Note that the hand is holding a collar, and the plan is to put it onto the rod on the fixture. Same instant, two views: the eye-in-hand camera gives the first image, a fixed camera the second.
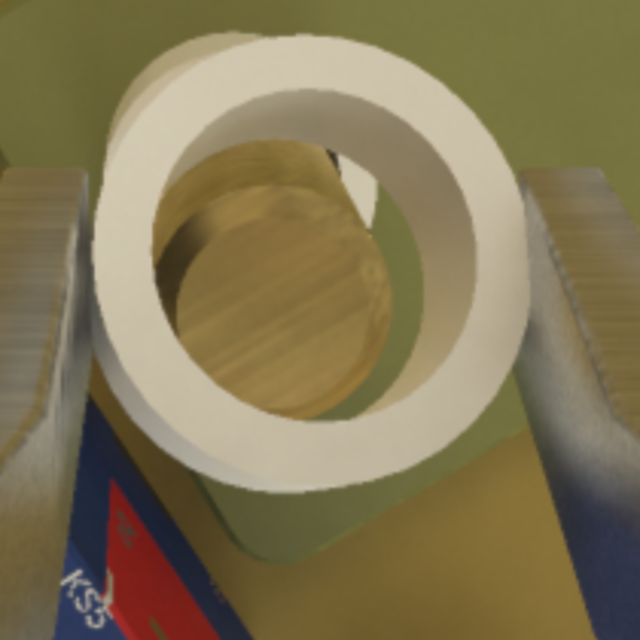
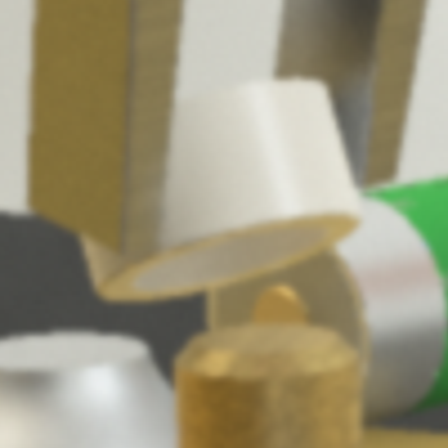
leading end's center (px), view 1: [281, 283]
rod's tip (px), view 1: [273, 313]
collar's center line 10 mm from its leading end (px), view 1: [305, 259]
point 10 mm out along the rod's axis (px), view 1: [284, 359]
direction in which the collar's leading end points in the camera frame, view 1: [-0.12, 0.37, 0.92]
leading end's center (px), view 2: [230, 258]
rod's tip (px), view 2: [265, 338]
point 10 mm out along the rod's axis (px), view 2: [262, 238]
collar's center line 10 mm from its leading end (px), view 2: [203, 162]
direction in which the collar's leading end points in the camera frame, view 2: [0.27, 0.96, -0.12]
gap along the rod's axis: 8 mm
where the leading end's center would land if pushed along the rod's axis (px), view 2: [233, 333]
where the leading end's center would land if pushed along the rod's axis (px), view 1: [272, 253]
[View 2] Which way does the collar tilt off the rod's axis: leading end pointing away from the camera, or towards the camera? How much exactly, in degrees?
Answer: towards, 21.2°
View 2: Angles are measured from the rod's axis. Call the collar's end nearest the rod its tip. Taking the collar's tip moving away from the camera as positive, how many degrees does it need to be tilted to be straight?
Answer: 21.2°
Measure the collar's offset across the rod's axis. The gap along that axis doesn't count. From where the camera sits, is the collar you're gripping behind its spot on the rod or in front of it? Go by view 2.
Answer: Behind
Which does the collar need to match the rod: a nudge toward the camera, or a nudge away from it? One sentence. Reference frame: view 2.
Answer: It needs a nudge toward the camera.
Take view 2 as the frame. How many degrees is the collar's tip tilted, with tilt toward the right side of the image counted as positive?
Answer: 13.5°
